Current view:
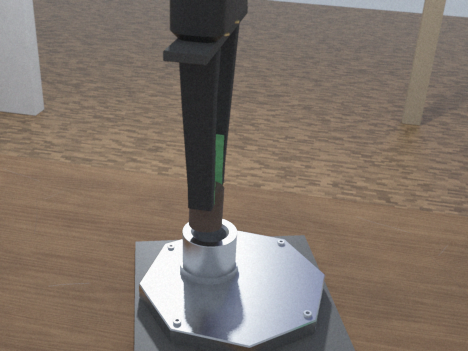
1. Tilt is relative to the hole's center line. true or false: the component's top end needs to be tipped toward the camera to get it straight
true
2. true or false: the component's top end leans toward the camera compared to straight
false
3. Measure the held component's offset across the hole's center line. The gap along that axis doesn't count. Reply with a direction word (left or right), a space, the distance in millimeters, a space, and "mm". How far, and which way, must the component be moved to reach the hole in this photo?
right 3.7 mm
